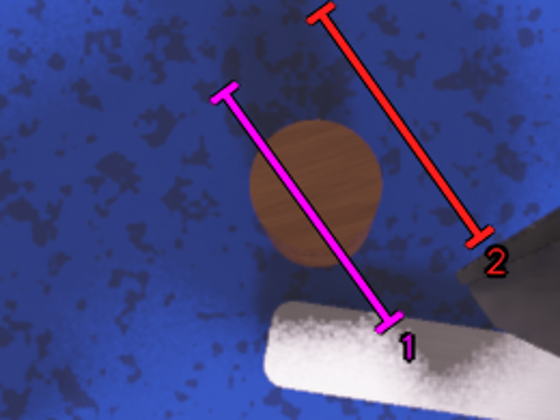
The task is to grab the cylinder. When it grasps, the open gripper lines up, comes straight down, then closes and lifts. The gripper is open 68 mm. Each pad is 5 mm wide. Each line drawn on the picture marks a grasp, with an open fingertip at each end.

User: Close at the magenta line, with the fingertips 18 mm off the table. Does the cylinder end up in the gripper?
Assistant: Yes.
